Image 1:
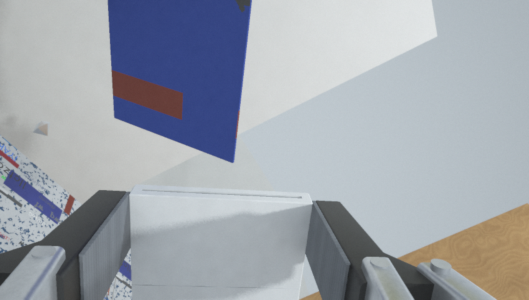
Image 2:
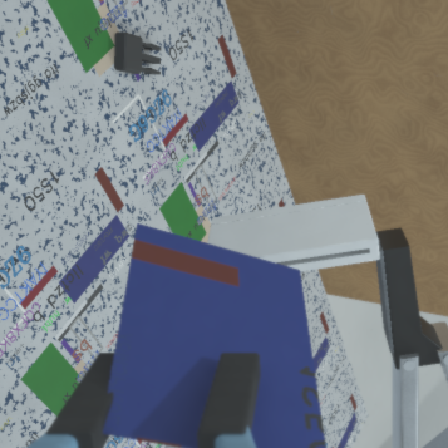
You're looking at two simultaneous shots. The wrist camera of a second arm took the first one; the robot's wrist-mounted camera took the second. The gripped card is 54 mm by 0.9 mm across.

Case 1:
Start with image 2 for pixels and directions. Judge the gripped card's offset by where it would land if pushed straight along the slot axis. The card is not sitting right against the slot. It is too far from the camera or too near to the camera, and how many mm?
Too near to the camera, by 10 mm.
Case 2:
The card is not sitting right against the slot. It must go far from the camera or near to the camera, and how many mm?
Far from the camera, by 10 mm.
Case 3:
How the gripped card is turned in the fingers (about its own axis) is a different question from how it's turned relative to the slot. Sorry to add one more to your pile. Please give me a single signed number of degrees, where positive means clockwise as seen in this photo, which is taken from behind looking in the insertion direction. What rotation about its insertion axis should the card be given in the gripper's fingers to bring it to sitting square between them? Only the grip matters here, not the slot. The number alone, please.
-23
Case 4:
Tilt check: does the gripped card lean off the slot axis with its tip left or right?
Left
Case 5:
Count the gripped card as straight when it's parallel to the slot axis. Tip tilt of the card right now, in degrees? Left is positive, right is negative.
+4°
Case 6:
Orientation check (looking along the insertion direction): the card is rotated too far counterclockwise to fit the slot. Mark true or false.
False
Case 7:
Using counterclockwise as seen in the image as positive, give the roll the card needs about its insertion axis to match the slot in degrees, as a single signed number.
30
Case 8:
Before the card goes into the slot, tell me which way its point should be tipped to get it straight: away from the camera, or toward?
Away
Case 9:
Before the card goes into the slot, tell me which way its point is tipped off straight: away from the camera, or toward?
Toward
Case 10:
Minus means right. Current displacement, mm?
24 mm
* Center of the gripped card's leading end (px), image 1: [170, 138]
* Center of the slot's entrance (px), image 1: [223, 193]
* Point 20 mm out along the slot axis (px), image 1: [226, 138]
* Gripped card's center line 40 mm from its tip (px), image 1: [172, 25]
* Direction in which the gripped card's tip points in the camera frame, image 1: [-0.13, 0.88, 0.46]
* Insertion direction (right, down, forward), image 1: [-0.09, 0.94, 0.32]
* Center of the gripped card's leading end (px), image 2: [221, 248]
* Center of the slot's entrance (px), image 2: [291, 262]
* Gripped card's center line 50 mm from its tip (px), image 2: [221, 350]
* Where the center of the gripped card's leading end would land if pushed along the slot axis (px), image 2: [224, 231]
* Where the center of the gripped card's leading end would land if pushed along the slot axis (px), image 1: [169, 172]
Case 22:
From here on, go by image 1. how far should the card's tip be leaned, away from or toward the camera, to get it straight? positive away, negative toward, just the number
-9°
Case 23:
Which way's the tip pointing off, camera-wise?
Away from the camera.
